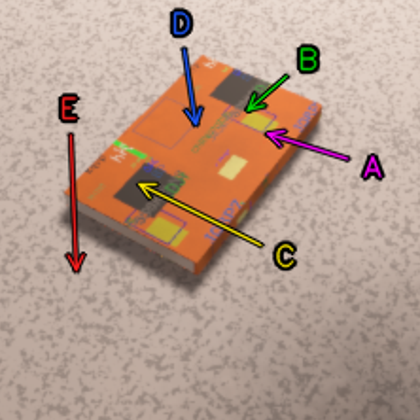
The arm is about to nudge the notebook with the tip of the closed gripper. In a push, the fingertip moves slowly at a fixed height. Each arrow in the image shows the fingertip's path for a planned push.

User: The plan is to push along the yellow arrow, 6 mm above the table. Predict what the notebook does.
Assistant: It slides, and turns clockwise by about 40° (seen from above).

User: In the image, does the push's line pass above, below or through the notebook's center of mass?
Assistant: Below it

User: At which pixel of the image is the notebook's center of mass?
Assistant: (200, 153)

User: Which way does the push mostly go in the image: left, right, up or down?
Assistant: left

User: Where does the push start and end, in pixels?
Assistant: From (261, 245) to (139, 184)
